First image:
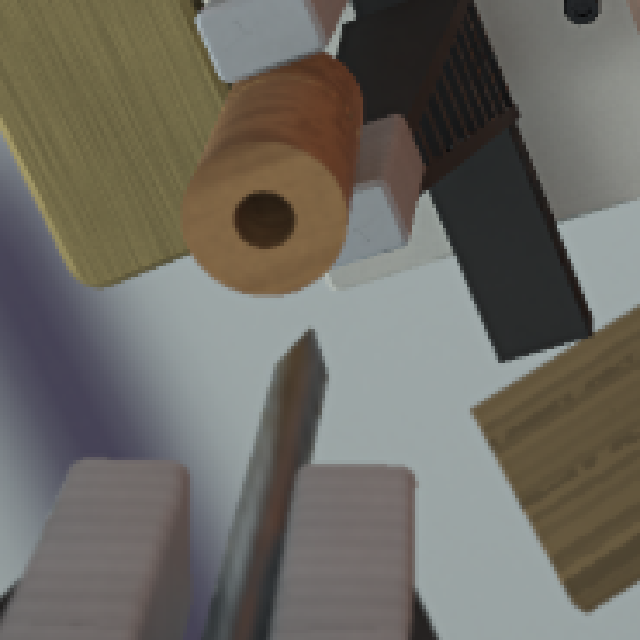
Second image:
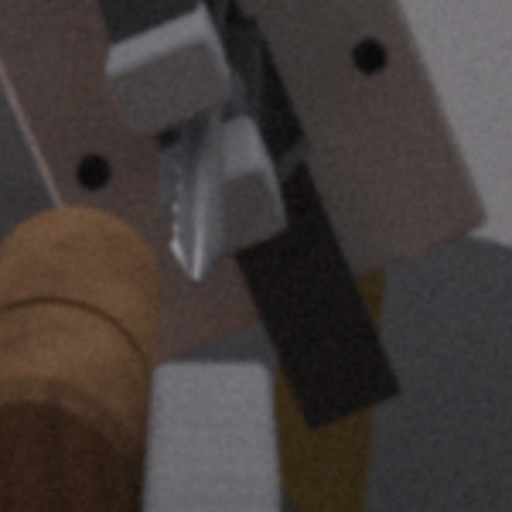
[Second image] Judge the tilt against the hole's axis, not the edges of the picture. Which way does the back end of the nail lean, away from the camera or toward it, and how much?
Toward the camera, 3 degrees.
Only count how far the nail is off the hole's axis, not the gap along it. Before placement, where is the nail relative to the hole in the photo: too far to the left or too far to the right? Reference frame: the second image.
It's too far to the right.
